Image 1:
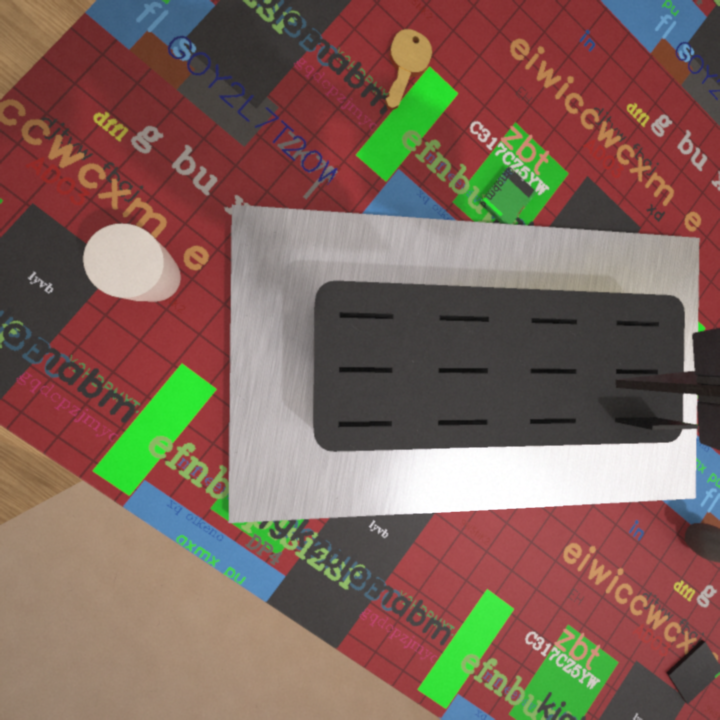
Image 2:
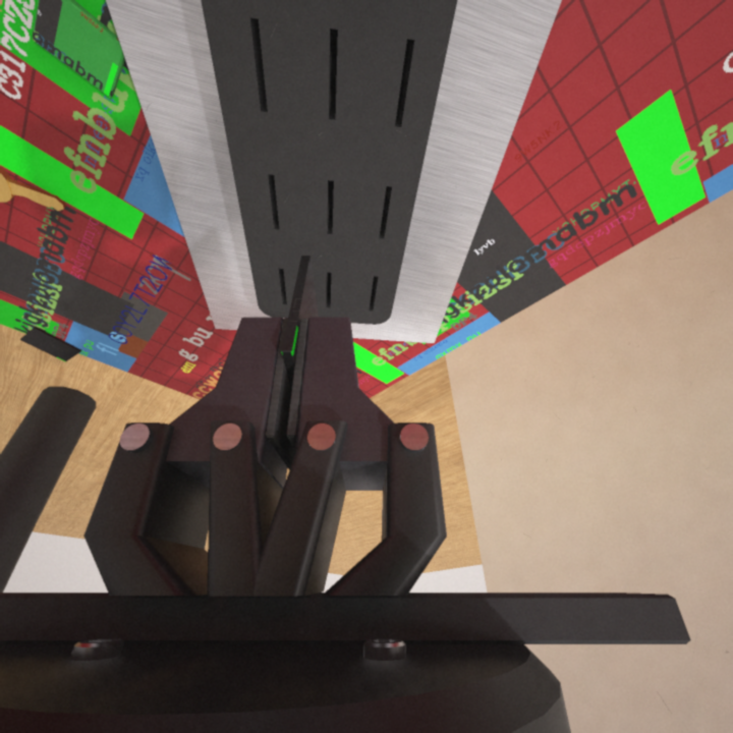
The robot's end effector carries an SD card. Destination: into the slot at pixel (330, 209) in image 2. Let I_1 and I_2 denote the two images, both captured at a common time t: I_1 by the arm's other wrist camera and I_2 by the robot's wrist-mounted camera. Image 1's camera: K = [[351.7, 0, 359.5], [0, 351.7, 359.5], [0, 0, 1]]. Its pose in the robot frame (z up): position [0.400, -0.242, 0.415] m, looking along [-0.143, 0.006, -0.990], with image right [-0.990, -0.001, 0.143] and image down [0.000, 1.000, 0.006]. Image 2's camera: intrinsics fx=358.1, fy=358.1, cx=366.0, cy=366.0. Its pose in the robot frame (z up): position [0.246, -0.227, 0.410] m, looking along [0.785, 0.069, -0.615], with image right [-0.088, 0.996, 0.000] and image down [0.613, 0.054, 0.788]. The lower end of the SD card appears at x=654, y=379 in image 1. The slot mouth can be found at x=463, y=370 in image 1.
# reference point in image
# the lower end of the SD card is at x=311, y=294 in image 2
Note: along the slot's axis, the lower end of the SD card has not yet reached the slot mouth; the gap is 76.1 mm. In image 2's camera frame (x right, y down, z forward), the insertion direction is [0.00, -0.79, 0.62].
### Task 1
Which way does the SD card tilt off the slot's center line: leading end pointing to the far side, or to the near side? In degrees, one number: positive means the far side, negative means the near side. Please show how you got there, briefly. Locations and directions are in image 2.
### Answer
If it were straight, the SD card would be seen about 41° from end-on
It's seen about 39° from end-on
Its tail end leans 41 - 39 = 2° to the near side, so its leading end points to the far side
So: +2
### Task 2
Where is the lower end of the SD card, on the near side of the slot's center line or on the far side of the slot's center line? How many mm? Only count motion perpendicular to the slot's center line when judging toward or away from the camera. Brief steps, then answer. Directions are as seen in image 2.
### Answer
Image 2: leading end at x=311, y=294, slot at x=330, y=209
Image 1: leading end at x=654, y=379, slot at x=463, y=370
Let g be the gap along the axis, d the offset away from image 2's camera, and s the offset to the right in image 2
s ≈ -2.5 mm
In image 2 it looks 21.8 mm out along the axis: 0.48 g + 0.88 d + 0.01 s = 21.8
In image 1 it looks 47.3 mm out along the axis: 0.42 g - 0.91 d - 0.03 s = 47.3
Solving: g = 76.2 mm, d = -16.7 mm
So: 16.7 mm to the near side
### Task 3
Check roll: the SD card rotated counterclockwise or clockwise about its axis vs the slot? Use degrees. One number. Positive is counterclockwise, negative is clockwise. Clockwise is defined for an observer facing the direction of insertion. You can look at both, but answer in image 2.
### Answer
+6
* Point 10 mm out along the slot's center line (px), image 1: x=473, y=371
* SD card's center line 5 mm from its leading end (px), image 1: x=674, y=380
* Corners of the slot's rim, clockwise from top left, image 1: x=438, y=367, x=488, y=368, x=488, y=373, x=438, y=373
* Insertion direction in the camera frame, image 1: [-0.14, -0.01, 0.99]
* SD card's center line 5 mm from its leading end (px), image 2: x=309, y=306
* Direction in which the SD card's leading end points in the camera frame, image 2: [0.00, -0.76, 0.65]
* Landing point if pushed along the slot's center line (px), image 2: x=329, y=168
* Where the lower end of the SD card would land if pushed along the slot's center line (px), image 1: x=497, y=369
